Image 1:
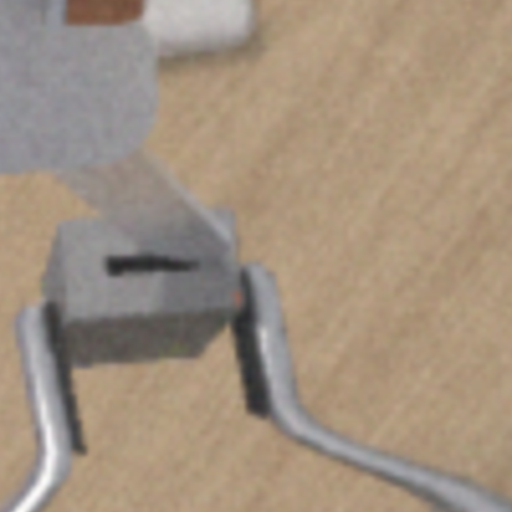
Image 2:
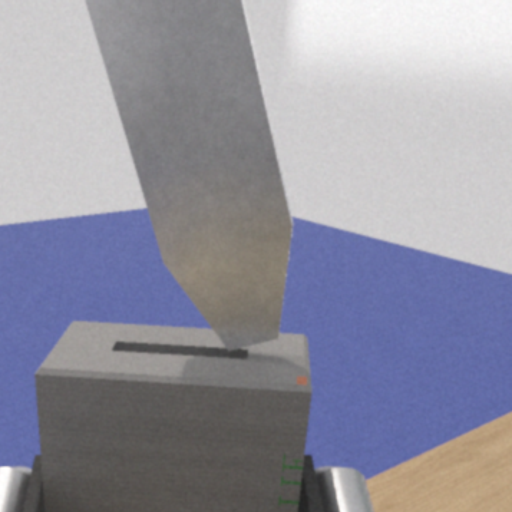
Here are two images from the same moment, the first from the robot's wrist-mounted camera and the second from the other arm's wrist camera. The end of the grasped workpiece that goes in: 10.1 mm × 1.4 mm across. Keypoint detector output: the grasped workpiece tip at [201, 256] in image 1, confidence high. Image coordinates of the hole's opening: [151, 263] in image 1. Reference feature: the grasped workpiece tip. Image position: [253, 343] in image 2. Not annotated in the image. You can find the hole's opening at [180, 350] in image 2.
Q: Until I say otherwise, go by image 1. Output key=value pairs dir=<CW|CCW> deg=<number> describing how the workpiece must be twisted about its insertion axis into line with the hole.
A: dir=CCW deg=3
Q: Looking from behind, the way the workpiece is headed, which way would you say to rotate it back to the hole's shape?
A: Counterclockwise.
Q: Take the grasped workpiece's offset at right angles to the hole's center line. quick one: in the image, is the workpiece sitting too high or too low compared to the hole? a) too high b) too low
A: a
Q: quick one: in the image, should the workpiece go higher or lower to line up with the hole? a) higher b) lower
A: b
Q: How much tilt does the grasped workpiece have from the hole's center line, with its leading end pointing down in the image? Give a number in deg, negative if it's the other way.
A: +1
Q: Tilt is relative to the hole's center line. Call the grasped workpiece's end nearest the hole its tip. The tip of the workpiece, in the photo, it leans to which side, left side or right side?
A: right
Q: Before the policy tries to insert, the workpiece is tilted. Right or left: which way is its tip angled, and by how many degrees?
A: Right, 19 degrees
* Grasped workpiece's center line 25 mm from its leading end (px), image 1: [153, 211]
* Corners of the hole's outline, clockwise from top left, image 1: [104, 257], [196, 250], [198, 269], [106, 276]
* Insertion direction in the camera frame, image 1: [0.01, 0.20, 0.98]
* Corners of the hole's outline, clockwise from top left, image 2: [116, 341], [248, 349], [247, 359], [110, 350]
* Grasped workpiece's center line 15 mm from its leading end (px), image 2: [202, 145]
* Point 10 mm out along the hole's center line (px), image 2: [183, 220]
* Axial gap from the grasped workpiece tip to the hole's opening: 0.8 mm
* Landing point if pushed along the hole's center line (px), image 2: [252, 353]
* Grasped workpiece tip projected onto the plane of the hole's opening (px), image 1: [200, 257]
